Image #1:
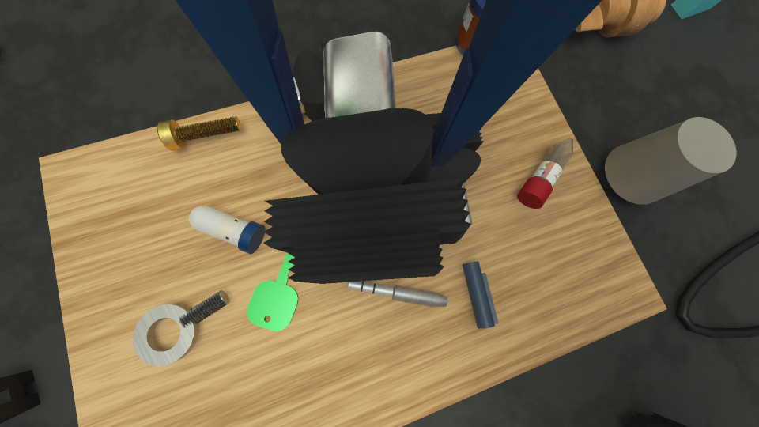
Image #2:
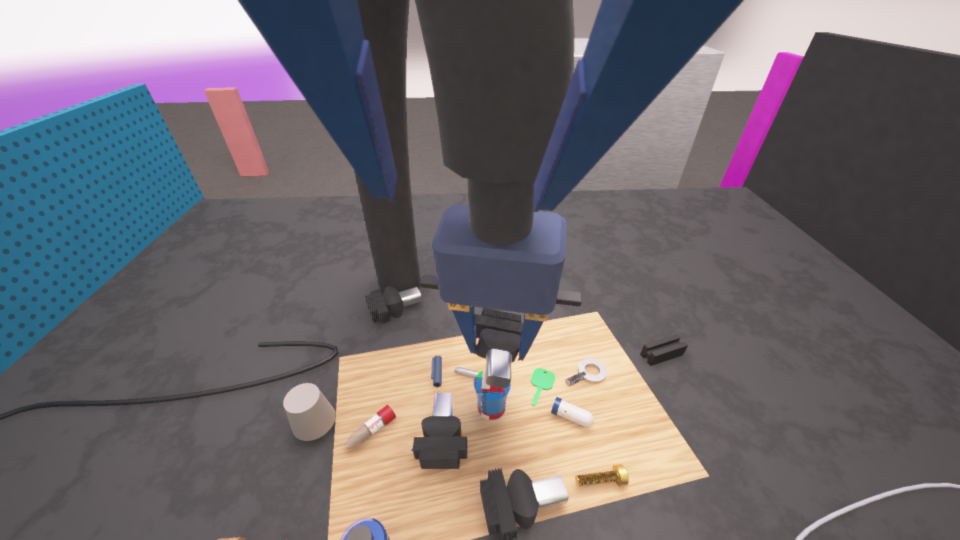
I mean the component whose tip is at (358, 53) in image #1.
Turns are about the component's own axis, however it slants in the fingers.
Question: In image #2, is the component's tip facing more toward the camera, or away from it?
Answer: toward

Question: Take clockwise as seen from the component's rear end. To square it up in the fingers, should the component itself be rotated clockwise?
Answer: yes

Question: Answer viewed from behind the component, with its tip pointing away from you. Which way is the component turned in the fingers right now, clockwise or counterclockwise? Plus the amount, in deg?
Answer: counterclockwise, 12 degrees

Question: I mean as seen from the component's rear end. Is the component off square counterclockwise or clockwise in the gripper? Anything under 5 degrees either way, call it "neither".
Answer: counterclockwise
